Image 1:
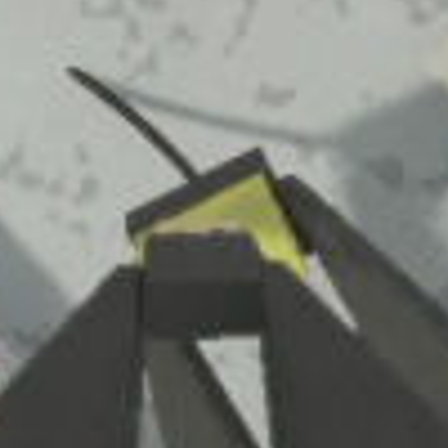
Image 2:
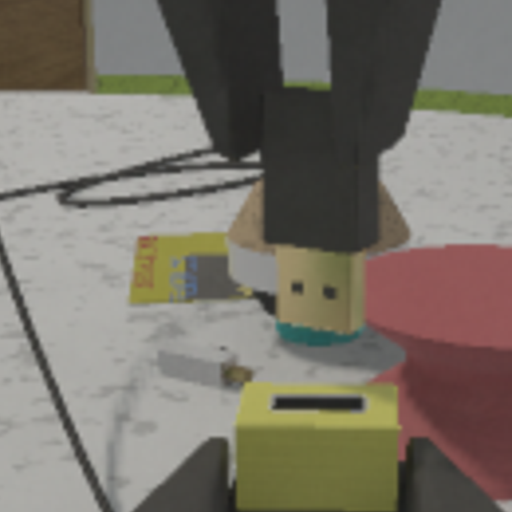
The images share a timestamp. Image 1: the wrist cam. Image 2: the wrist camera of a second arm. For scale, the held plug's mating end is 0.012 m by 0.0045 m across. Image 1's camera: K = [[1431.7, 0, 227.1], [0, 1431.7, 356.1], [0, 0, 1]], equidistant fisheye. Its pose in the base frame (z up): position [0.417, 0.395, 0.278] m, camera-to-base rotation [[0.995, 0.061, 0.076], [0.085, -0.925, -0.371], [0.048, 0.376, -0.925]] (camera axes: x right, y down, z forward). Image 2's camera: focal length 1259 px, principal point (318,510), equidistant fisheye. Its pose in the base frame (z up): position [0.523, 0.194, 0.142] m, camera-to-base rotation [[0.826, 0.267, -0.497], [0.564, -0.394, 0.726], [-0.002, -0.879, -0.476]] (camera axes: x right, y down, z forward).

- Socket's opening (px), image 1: (224,269)
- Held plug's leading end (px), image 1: (197,235)
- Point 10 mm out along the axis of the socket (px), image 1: (227,292)
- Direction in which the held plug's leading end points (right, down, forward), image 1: [-0.04, -0.35, 0.93]
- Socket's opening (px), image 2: (318,403)
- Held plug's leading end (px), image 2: (320,323)
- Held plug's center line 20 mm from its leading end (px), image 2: (320,187)
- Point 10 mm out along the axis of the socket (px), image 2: (318,336)
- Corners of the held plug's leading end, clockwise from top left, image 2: (276,322), (292,313), (365,326), (350,334)
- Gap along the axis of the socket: 8.4 mm
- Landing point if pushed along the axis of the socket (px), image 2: (320,377)
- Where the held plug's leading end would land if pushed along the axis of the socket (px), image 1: (196,218)

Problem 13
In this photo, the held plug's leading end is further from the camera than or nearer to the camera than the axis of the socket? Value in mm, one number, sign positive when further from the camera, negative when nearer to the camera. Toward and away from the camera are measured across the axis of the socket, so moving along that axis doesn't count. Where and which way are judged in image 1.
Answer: -8.6

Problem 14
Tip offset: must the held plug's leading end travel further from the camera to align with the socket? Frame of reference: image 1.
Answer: Yes

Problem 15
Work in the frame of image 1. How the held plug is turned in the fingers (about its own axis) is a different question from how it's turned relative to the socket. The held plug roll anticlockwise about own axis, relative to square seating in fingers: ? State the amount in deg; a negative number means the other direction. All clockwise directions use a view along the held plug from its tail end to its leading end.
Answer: 0

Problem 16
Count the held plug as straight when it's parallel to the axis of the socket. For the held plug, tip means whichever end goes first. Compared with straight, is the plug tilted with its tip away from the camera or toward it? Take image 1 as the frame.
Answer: It's tilted with its tip away from the camera.

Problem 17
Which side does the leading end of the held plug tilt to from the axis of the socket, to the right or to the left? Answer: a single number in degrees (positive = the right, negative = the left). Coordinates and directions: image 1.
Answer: 1

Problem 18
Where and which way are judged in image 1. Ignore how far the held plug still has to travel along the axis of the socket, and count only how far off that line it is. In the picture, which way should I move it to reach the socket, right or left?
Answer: right

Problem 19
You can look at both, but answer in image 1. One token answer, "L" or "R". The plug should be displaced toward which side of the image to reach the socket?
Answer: R

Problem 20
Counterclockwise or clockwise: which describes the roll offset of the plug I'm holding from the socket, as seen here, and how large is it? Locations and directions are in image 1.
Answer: Clockwise, 26°.

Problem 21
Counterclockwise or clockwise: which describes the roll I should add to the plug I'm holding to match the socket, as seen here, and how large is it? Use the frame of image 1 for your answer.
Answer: Counterclockwise, 26°.

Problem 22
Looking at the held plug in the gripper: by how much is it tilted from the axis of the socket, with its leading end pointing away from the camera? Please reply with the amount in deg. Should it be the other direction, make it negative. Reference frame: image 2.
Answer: -2

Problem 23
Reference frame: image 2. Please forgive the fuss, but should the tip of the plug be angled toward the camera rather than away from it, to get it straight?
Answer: No
